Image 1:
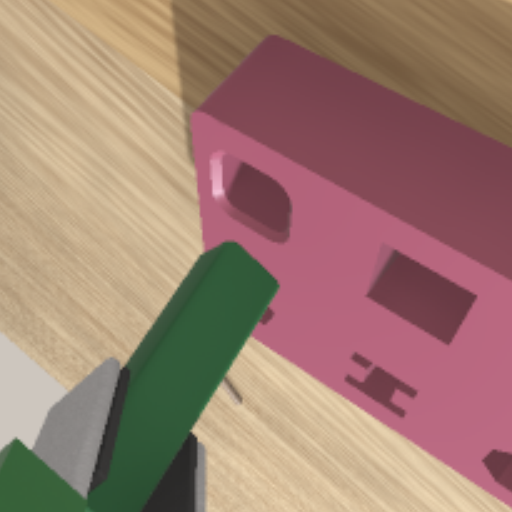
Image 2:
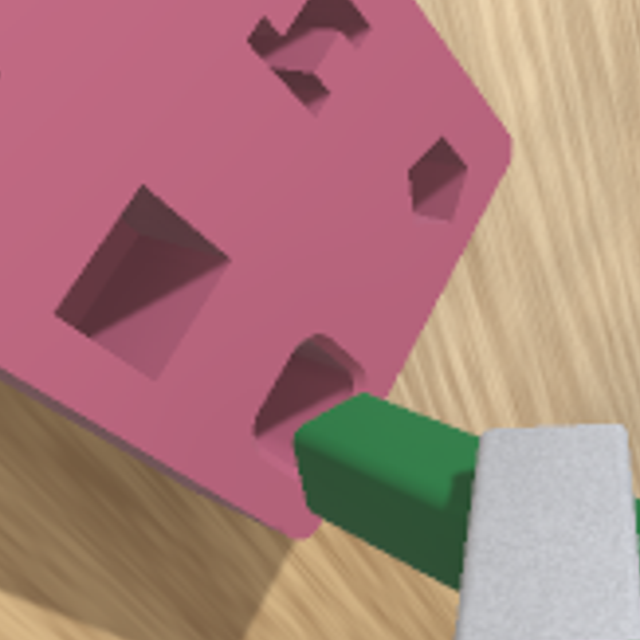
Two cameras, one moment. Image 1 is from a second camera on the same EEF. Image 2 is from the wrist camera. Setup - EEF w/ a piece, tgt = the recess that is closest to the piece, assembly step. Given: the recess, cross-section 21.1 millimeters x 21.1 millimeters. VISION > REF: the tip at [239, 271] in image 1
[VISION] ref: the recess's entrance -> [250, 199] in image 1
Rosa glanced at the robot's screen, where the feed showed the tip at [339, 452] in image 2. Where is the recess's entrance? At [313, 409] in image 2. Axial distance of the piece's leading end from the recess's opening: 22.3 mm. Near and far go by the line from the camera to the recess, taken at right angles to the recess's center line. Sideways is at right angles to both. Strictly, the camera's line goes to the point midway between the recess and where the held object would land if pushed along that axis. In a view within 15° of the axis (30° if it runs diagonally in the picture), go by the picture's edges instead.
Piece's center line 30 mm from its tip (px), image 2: [460, 507]
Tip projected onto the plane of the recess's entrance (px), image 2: [249, 416]
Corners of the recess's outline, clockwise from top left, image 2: [310, 335], [368, 383], [315, 481], [252, 438]
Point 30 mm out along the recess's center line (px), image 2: [434, 454]
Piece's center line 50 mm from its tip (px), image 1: [123, 447]

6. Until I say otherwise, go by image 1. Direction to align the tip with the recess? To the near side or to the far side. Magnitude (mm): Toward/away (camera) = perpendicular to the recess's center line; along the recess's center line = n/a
Far side, 12.6 mm

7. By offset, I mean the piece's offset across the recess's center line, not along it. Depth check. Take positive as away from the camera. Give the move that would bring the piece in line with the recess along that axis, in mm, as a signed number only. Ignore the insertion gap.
+12.6
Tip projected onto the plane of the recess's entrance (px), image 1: [296, 205]
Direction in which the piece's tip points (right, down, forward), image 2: [-0.71, -0.09, 0.70]

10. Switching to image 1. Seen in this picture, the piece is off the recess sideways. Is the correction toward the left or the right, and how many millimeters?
Toward the left, 9.5 mm

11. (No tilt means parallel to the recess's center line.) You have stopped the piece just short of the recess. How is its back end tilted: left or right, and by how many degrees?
Right, 7°

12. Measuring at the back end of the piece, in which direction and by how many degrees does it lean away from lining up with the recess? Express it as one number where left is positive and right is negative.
-7°

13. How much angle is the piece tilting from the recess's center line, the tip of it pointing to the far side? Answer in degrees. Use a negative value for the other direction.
7

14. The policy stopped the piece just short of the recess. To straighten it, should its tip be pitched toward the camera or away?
Its tip should be pitched toward the camera.
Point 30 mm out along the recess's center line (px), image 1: [175, 282]

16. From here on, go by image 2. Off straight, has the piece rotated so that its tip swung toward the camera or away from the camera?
Away from the camera
